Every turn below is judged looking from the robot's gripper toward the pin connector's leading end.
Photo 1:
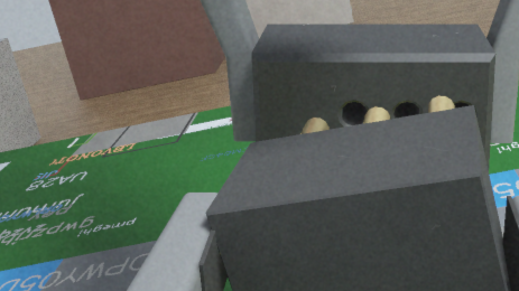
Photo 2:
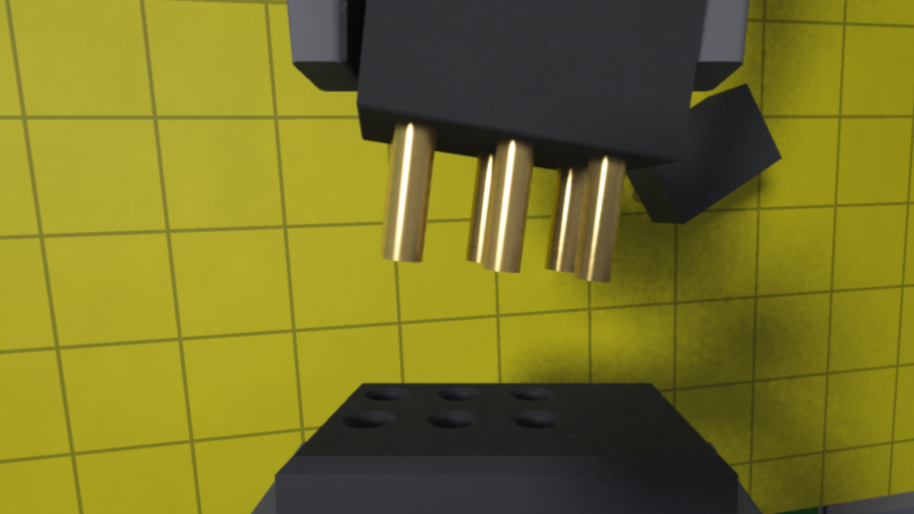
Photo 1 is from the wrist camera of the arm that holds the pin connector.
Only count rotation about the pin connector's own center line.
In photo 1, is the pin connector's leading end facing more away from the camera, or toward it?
Away

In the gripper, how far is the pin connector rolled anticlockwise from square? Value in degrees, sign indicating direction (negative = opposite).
14

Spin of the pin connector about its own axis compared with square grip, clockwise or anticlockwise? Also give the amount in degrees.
14° anticlockwise
